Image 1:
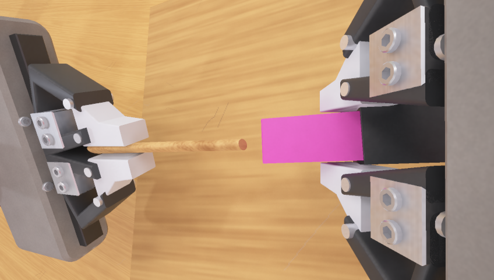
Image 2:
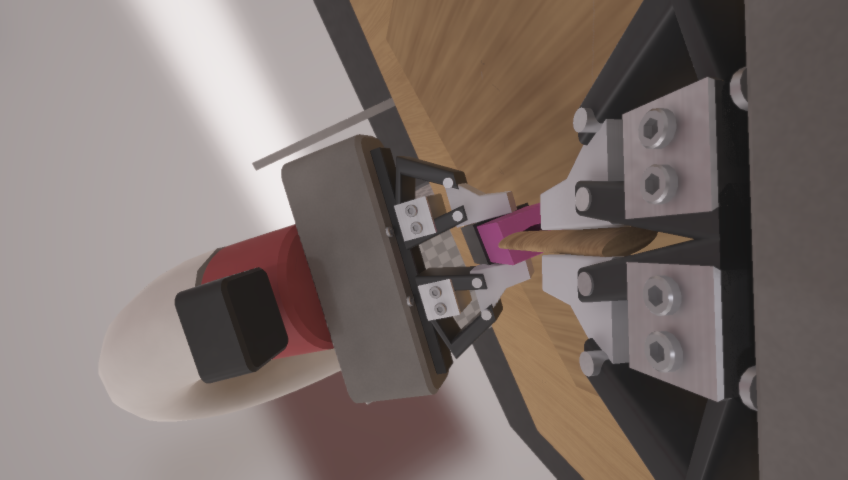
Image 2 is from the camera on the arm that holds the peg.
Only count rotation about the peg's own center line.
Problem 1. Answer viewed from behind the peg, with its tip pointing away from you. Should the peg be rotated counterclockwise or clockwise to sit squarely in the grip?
clockwise
